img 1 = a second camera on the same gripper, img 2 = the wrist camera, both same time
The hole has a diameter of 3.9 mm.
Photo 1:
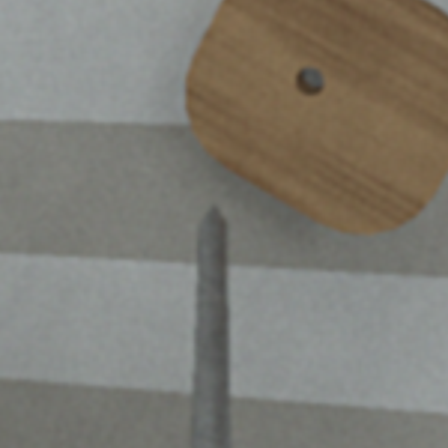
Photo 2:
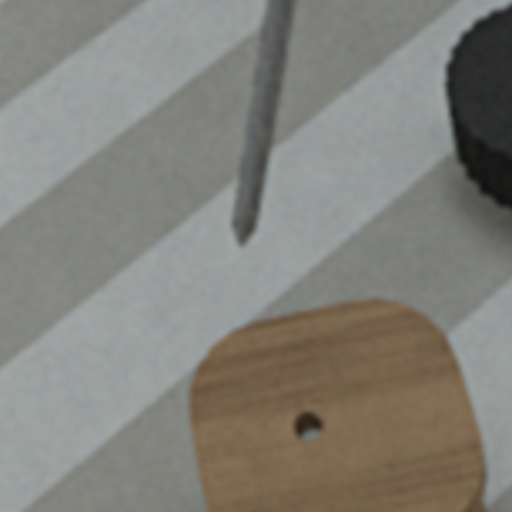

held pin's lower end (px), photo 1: (213, 206)
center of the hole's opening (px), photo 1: (309, 81)
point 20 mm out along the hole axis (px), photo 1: (279, 119)
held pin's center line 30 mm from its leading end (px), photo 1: (211, 392)
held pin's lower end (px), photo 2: (240, 246)
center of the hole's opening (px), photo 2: (308, 426)
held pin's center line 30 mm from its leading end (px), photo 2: (269, 72)
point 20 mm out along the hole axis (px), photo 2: (282, 353)
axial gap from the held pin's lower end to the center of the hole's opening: 48.0 mm
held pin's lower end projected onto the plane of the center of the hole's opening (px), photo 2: (310, 438)
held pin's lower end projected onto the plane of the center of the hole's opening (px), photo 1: (303, 91)

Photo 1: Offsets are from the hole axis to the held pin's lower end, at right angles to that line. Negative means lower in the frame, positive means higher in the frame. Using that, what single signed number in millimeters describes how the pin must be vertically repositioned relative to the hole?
+1.4 mm

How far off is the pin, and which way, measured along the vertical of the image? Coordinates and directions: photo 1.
1.4 mm toward the bottom

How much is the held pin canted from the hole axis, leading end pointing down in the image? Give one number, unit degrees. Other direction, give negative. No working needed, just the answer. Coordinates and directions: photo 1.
-8

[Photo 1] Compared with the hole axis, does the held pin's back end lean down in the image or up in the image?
down

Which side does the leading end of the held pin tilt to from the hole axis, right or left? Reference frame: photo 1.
left

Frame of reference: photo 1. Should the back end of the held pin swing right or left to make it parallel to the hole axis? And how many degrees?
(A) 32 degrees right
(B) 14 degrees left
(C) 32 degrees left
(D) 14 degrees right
B

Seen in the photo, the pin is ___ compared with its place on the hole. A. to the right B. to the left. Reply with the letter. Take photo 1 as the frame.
B

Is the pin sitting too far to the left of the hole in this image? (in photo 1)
Yes
